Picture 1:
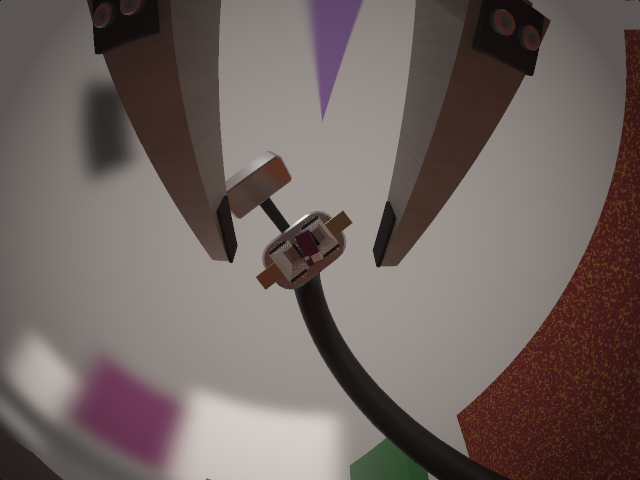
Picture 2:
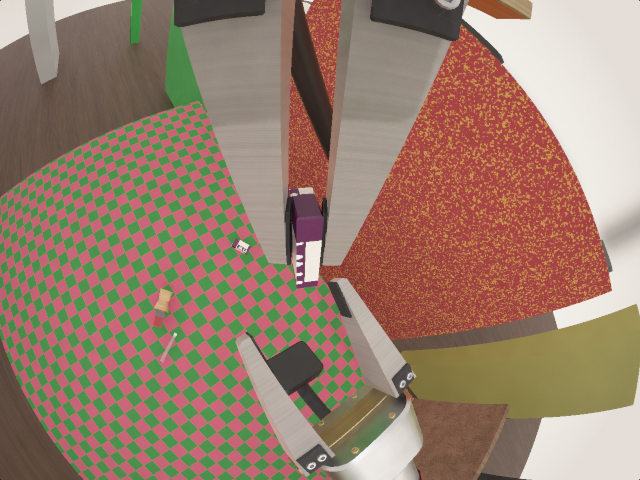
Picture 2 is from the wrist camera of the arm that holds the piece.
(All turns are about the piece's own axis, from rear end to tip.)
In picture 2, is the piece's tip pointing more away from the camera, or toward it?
away

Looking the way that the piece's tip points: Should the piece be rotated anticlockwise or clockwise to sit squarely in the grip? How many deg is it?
clockwise, 11.6 degrees
